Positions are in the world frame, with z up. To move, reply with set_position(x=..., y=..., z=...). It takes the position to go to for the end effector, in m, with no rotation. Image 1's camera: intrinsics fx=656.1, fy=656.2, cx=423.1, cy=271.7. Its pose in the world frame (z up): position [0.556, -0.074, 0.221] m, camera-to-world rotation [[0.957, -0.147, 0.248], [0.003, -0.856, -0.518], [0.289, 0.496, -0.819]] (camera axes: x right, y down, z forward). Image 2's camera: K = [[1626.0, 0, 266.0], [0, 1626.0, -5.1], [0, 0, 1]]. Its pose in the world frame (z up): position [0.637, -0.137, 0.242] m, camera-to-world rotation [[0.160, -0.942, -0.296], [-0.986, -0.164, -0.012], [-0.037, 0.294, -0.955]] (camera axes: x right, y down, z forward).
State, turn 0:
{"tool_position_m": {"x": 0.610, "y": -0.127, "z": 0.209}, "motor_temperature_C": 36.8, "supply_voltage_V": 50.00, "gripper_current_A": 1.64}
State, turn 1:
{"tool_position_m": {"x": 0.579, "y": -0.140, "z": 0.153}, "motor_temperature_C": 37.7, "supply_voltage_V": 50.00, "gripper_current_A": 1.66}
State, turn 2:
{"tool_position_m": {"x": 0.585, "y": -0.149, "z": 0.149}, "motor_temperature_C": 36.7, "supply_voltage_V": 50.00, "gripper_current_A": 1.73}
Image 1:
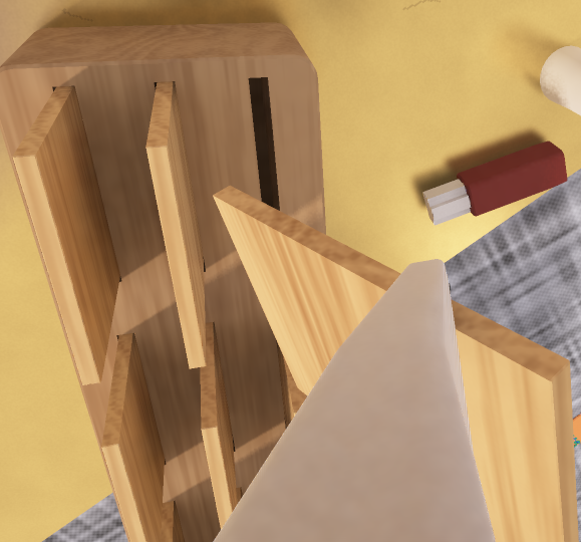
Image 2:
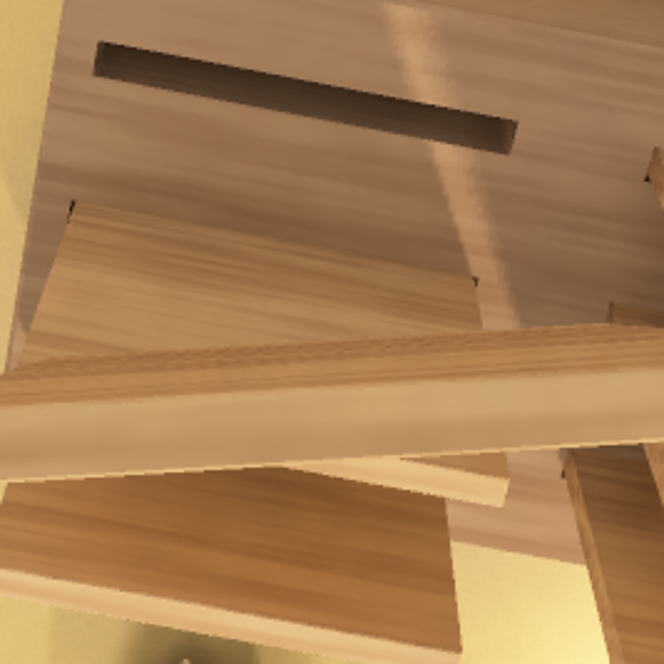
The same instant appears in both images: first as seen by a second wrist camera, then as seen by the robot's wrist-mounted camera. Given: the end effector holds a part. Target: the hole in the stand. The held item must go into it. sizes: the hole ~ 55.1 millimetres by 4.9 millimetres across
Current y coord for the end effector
-0.149 m
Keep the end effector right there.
set_position(x=0.585, y=-0.149, z=0.149)
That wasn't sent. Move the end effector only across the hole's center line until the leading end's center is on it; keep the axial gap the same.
set_position(x=0.591, y=-0.145, z=0.149)
